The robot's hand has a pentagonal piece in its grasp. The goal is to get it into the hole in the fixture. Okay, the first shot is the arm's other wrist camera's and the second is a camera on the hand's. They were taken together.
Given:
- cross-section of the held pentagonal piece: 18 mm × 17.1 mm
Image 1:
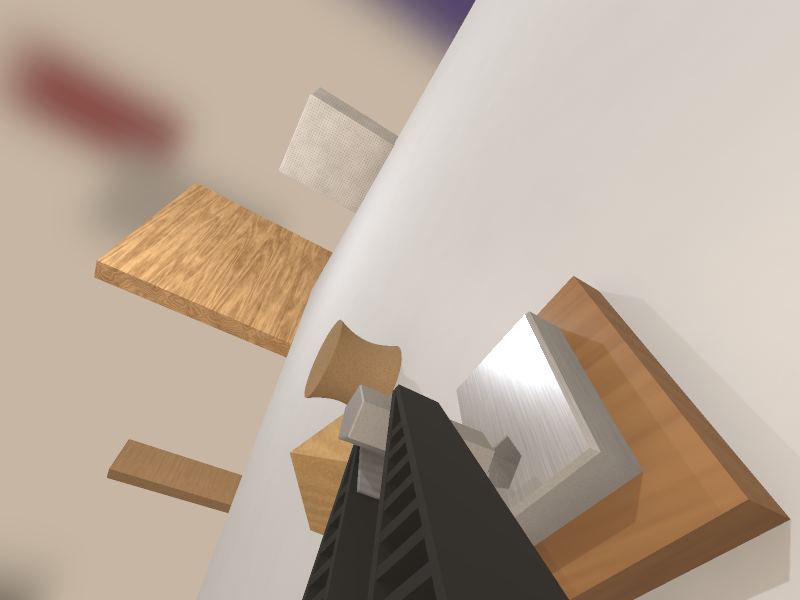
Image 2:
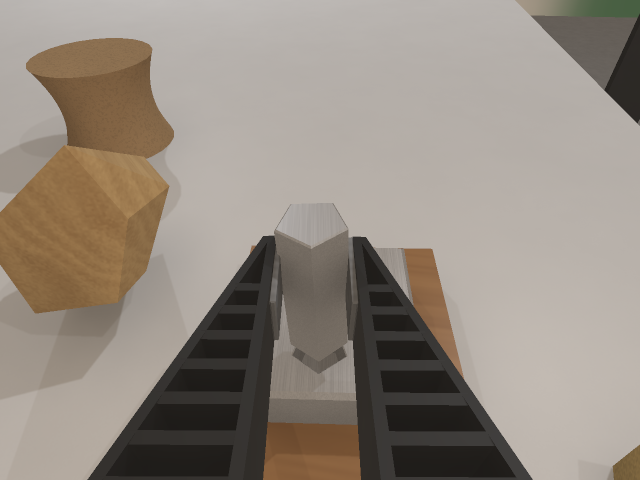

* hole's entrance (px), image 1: (501, 463)
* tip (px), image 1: (478, 460)
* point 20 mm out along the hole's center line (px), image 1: (455, 444)
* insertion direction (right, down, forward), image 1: [0.86, 0.43, 0.28]
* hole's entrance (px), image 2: (319, 347)
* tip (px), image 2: (318, 336)
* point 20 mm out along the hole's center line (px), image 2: (319, 311)
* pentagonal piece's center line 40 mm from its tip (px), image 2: (312, 245)
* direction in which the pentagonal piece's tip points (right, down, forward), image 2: [0.04, 0.74, 0.67]
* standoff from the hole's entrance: 11 mm
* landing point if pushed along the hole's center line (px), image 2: (319, 354)
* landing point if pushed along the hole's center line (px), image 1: (503, 470)
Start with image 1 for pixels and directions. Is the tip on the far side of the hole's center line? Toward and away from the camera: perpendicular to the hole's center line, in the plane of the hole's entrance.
no
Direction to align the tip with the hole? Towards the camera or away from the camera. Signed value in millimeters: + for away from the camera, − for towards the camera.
2
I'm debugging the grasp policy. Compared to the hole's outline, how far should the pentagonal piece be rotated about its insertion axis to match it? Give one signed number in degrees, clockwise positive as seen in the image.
2°
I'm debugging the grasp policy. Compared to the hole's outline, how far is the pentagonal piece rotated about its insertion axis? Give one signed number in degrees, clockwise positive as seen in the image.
-2°
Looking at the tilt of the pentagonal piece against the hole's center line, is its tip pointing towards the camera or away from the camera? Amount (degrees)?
towards, 1 degree
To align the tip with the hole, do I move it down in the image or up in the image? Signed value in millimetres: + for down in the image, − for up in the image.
-2
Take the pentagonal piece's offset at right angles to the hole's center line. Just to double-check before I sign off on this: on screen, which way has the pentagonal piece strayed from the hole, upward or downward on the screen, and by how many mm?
Downward, 2 mm
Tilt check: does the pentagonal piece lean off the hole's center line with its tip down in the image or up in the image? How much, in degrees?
up, 1 degree
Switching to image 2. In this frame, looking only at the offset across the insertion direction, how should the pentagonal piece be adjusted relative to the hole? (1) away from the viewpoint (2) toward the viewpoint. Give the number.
1
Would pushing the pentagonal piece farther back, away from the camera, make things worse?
No
